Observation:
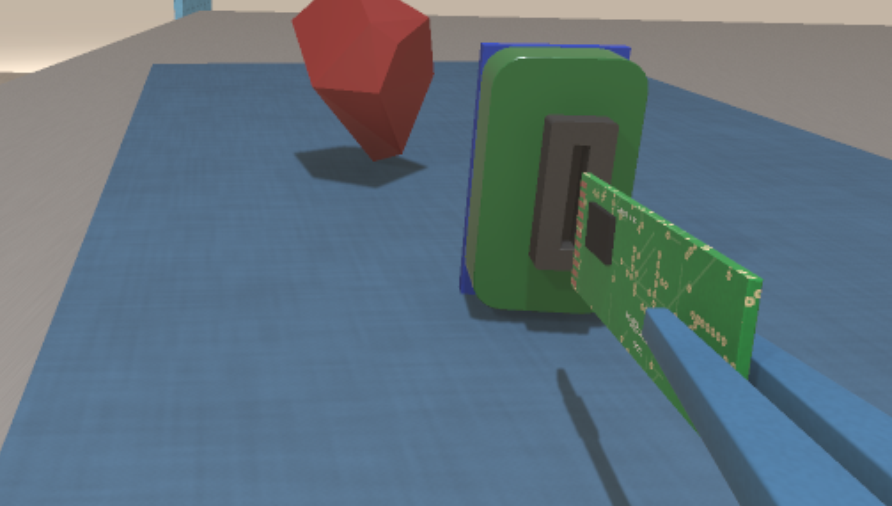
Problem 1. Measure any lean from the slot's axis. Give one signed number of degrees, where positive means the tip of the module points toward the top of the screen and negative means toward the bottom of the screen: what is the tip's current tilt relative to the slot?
-7
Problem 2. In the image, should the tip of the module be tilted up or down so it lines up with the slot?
up
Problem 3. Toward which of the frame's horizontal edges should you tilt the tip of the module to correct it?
Toward the top edge
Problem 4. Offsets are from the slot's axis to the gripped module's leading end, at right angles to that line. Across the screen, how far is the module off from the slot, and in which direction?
5.2 mm to the left
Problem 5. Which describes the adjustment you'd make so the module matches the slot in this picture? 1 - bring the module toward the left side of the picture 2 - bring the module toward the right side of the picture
2
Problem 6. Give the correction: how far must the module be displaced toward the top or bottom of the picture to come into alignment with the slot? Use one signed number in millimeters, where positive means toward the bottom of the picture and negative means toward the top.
+1.5 mm
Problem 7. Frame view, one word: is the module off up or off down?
up
